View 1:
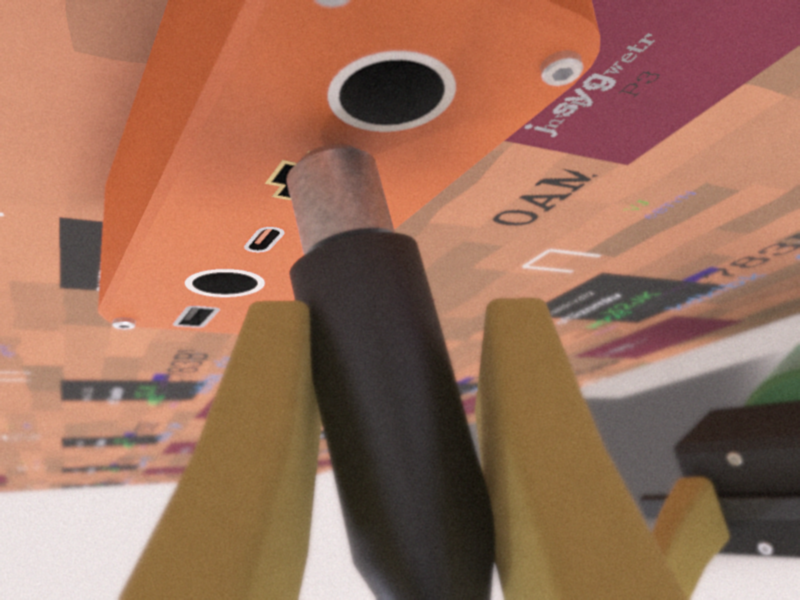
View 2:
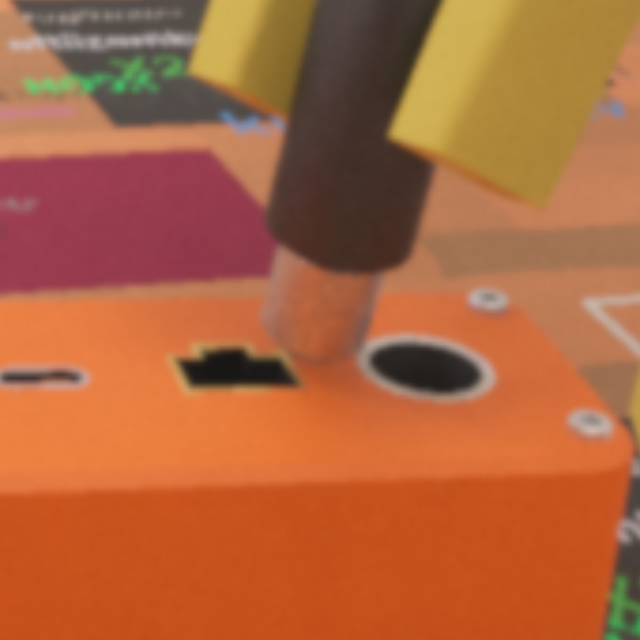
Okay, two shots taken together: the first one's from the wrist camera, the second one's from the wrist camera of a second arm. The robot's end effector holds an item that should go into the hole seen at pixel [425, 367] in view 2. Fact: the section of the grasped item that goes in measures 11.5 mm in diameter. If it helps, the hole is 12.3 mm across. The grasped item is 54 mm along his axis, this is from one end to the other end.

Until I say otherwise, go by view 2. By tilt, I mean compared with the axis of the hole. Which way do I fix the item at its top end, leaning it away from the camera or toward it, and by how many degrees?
Away from the camera, 7°
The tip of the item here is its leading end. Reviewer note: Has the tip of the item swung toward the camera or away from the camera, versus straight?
The tip has swung 7° away from the camera.
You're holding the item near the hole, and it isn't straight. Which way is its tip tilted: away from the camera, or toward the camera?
away
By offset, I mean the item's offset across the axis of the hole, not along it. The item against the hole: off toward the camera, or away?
toward the camera
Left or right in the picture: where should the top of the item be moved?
Left
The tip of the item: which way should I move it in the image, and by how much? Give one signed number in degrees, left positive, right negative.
-6°
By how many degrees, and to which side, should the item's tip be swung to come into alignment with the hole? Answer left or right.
6 degrees, right
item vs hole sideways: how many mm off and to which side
12.4 mm, left
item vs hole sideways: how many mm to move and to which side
12.4 mm, right
